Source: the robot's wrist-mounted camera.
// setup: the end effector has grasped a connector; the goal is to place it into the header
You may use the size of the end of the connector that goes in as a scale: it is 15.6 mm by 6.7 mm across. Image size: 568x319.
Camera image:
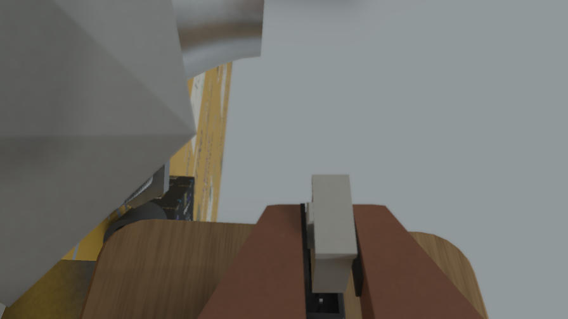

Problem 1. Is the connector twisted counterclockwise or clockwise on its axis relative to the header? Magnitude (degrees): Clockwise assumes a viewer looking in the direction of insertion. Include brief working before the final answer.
Across its leading end, its midline runs from [310, 258] to [342, 258]
Matched to the header, that would run from [310, 258] to [342, 258]
So it's rolled about 0°
Answer: 0°

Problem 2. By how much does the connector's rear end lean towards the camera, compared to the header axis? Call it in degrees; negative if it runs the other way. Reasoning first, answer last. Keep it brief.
If it were straight, the connector would be seen about 34° from end-on
It's seen about 28° from end-on
Its rear end leans 34 - 28 = 6° closer to the camera, so its leading end points farther from the camera
Answer: 6

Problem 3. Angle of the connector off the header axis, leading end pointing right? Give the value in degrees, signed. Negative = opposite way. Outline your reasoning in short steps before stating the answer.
Leading end at [326, 258]
10 mm back along its center line: [330, 234]
If it were straight, that would be at [334, 230]
The difference has a component of 3.0 px left
At about 5.14 px/mm, that's 3.0 / 5.14 = 0.6 mm
Its rear end leans asin(0.6 / 10) = 3° that way, so its leading end points right
Answer: 3

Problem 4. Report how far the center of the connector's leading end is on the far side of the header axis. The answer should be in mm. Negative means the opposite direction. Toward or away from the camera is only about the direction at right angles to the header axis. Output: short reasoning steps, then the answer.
Leading end at [326, 258], header at [320, 279]
Gap along the axis ≈ 7.1 mm
Pushed straight in, it lands at [321, 275]
Its miss has a component of 3.6 px farther from the camera
Scale that way ≈ 3.93 px/mm
Offset = 3.6 / 3.93 = 0.9 mm
Answer: 0.9

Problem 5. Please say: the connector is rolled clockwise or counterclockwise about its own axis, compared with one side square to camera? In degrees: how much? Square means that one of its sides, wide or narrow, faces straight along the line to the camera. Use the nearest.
10° counterclockwise

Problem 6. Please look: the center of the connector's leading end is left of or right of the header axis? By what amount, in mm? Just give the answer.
0.0 mm

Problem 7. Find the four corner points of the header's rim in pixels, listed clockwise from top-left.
[304, 248], [333, 249], [339, 313], [306, 312]
